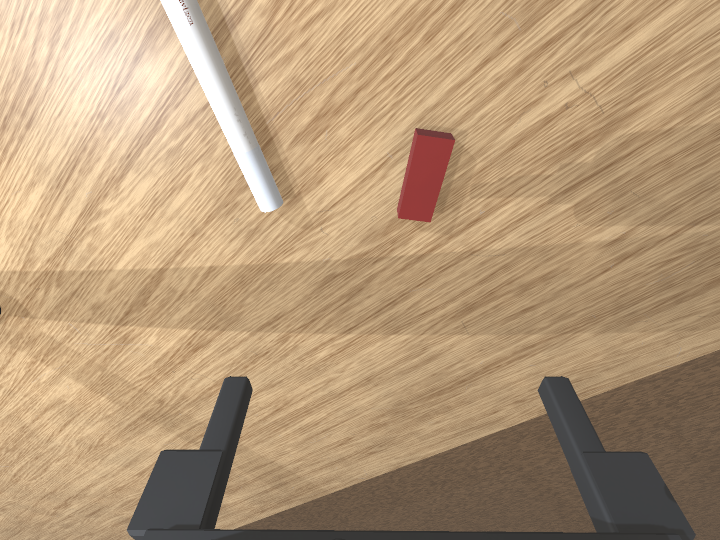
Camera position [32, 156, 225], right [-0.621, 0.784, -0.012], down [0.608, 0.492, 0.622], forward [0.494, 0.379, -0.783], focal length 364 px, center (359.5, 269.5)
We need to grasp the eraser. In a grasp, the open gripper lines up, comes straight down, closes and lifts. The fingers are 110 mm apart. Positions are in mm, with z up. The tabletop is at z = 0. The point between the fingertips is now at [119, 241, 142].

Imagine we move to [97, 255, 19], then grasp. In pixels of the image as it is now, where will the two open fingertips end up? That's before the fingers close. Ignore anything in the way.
[337, 207] and [511, 205]

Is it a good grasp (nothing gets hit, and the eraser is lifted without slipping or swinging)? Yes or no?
No

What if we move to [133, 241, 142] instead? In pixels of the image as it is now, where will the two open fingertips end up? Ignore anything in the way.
[236, 395] and [509, 395]

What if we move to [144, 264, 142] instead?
[272, 424] and [521, 425]

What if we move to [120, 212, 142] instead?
[180, 350] and [489, 349]

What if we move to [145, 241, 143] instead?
[222, 409] and [485, 410]

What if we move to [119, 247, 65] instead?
[295, 266] and [493, 264]

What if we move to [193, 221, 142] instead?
[139, 436] and [375, 437]

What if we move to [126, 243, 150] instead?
[245, 408] and [536, 409]

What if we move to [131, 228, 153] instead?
[200, 407] and [501, 407]
